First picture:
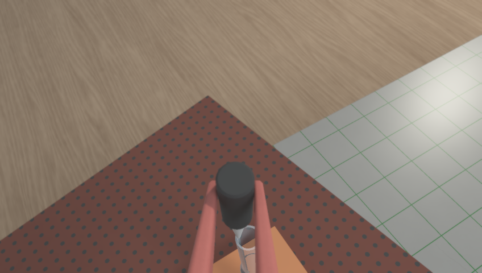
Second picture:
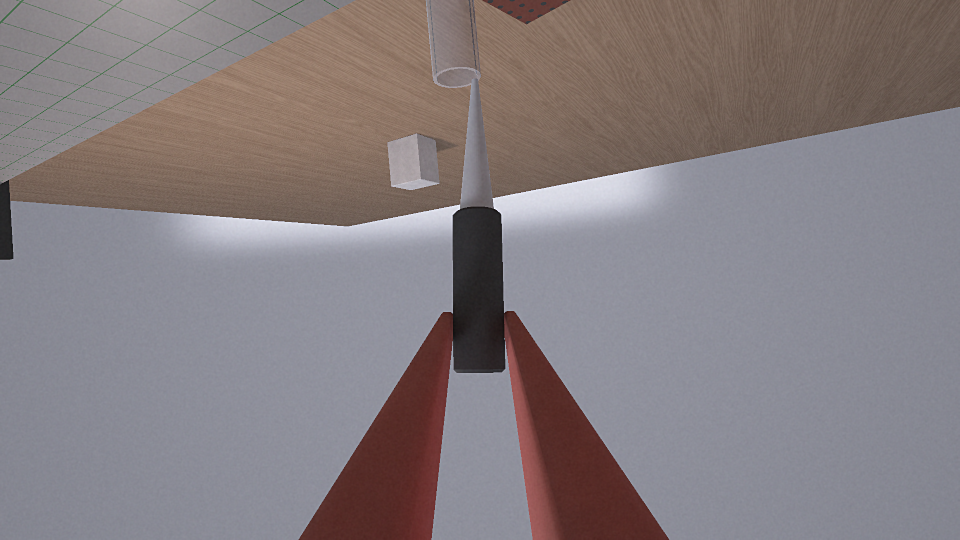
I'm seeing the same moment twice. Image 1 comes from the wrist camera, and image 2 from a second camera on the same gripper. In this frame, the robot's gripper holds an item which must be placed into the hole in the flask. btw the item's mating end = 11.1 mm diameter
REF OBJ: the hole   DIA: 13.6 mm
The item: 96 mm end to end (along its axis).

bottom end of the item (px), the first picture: (238, 236)
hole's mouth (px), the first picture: (248, 237)
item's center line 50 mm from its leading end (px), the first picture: (237, 212)
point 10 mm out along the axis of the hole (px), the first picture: (247, 231)
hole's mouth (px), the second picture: (457, 77)
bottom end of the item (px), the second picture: (474, 80)
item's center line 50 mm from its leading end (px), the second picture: (477, 223)
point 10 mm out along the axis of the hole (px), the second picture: (459, 107)
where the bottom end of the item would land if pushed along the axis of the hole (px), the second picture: (474, 76)
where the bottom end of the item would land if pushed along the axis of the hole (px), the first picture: (238, 237)

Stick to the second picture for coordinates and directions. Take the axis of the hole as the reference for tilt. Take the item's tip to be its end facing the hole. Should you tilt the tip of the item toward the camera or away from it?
toward

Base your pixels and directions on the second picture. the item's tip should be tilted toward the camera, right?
yes

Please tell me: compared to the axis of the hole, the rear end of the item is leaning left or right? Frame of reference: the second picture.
left

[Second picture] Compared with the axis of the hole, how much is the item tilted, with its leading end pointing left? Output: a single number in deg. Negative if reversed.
-4

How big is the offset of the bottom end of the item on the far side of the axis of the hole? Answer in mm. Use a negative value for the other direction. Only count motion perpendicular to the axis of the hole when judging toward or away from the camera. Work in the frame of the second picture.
0.5

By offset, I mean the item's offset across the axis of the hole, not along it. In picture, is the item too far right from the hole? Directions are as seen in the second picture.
Yes

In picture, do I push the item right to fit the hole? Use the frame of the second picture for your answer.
No

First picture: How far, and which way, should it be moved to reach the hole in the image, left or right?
5.7 mm right

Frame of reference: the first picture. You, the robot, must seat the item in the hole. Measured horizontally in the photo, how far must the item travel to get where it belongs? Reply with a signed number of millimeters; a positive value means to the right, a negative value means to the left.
+5.7 mm
